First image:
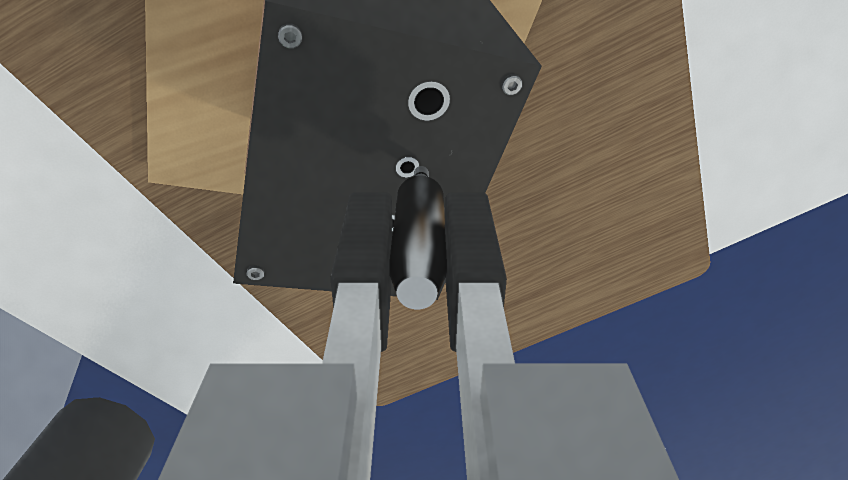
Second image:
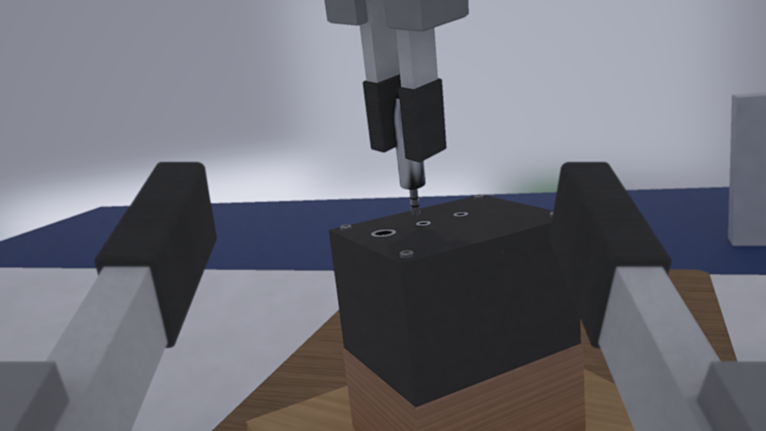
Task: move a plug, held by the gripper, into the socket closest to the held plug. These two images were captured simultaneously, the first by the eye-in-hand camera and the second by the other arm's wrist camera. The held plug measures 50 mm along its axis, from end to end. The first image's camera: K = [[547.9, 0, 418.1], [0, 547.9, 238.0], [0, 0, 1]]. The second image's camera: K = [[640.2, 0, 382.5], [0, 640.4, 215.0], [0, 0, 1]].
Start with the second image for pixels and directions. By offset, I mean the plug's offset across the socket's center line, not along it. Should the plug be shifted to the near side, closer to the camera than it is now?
Yes
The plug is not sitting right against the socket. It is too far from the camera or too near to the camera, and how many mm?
Too far from the camera, by 1.4 mm.
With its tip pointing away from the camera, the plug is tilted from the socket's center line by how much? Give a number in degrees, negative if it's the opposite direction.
15.4
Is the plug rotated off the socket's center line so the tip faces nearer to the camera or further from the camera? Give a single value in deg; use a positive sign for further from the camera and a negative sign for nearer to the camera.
15.4
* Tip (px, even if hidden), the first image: (421, 171)
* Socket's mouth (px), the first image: (407, 167)
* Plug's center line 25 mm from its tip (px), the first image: (419, 220)
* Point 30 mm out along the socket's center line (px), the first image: (429, 247)
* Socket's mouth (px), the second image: (423, 223)
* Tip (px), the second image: (415, 214)
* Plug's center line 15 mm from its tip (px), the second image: (412, 181)
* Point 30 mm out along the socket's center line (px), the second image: (416, 149)
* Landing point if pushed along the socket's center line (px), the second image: (416, 223)
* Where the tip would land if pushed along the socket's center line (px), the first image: (418, 163)
